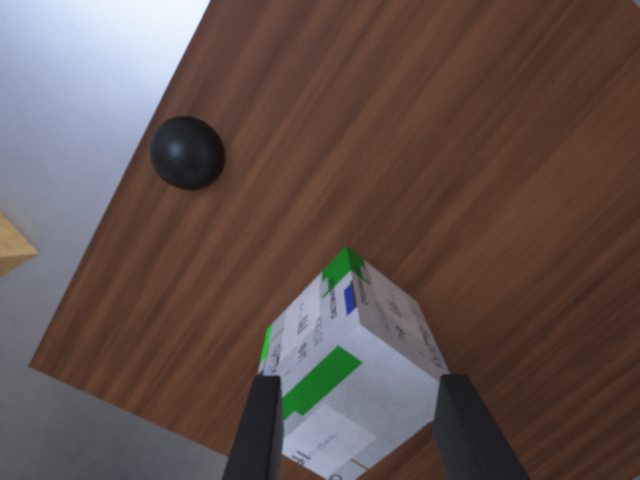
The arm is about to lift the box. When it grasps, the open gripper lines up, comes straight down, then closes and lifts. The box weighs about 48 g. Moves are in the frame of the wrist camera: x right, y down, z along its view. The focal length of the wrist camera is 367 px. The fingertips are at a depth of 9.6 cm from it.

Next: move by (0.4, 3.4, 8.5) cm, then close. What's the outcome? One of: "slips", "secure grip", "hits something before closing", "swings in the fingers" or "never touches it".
hits something before closing

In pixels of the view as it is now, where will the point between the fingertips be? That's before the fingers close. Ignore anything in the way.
(349, 396)

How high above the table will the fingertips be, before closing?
2.4 cm

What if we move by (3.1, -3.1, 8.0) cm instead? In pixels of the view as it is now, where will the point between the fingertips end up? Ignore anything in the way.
(406, 265)

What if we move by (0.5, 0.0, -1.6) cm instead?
(392, 439)

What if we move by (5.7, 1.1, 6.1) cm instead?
(478, 367)

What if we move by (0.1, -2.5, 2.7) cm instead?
(355, 295)
